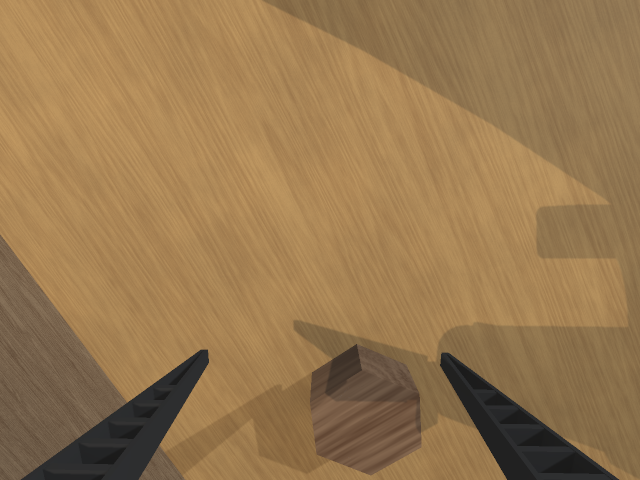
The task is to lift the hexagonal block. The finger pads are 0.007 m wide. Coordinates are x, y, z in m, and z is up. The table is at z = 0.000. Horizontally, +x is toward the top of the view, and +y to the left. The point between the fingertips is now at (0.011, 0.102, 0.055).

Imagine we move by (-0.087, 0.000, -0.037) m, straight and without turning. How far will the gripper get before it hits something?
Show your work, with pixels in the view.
Path of the gripper's tip: (323, 357) to (323, 441)
Height above the table: 0.055 m to 0.018 m
After 0.072 m, a finger hits the hexagonal block at (412, 423).
Answer: About 0.072 m
